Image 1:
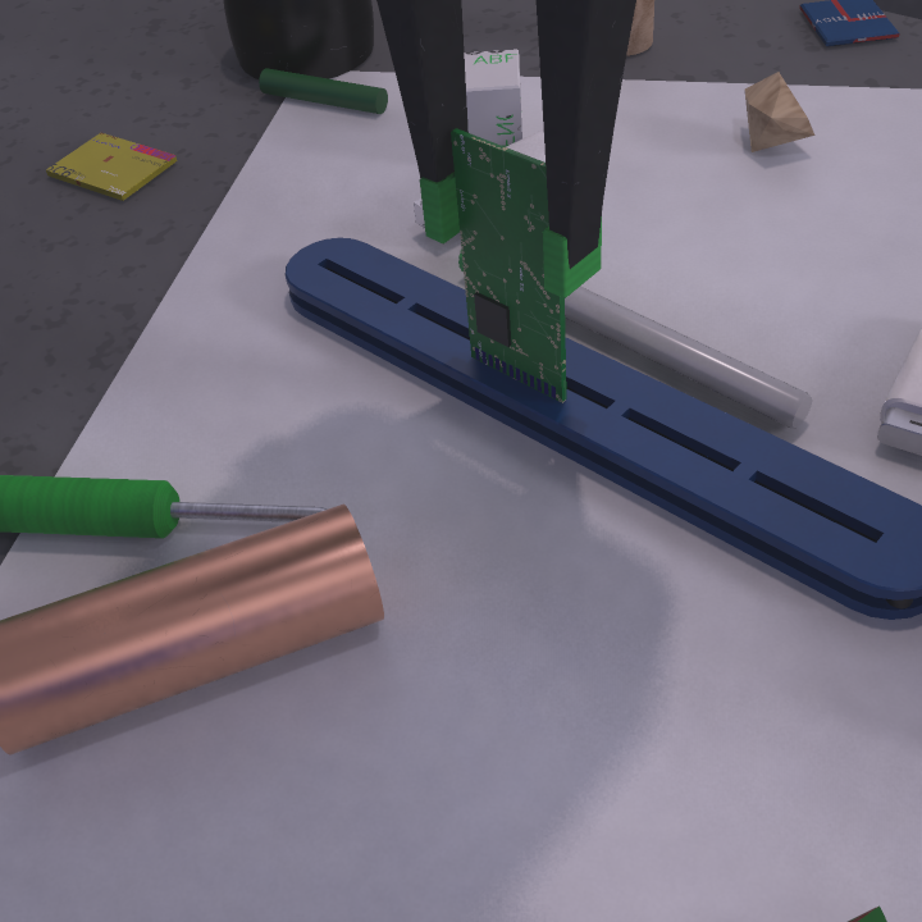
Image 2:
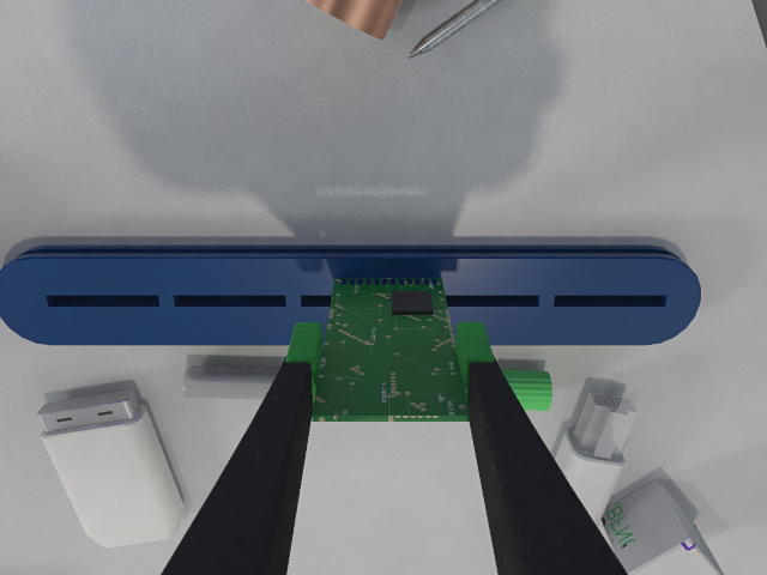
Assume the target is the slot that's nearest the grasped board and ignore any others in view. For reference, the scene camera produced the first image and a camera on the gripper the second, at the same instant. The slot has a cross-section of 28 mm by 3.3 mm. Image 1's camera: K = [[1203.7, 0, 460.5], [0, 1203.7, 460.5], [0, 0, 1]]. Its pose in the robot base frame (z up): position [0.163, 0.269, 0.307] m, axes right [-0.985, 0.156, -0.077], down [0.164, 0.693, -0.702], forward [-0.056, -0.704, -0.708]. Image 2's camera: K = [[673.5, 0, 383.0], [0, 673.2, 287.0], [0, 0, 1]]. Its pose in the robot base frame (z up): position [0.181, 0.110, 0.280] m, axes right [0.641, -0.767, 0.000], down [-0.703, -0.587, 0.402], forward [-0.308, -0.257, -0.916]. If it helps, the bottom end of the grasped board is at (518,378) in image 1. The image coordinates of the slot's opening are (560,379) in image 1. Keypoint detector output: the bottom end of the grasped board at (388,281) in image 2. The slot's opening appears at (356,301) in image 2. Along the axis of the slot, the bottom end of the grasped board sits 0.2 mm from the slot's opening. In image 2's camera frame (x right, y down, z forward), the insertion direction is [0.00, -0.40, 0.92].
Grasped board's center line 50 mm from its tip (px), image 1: (507,187)
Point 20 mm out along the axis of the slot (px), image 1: (558,309)
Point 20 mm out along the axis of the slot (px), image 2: (353,338)
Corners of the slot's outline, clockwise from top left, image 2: (300,295), (412,295), (412,306), (301,306)
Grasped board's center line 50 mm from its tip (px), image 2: (390,391)
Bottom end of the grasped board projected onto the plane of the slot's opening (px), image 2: (388,281)
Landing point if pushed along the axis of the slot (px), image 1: (518,378)
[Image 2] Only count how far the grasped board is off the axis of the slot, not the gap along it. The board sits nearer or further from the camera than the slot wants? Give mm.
Nearer, 6 mm.
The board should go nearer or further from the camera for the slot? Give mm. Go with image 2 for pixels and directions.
Further, 6 mm.
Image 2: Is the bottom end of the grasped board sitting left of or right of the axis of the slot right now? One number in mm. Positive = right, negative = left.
8
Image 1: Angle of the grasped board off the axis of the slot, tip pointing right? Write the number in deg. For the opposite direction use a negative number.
0
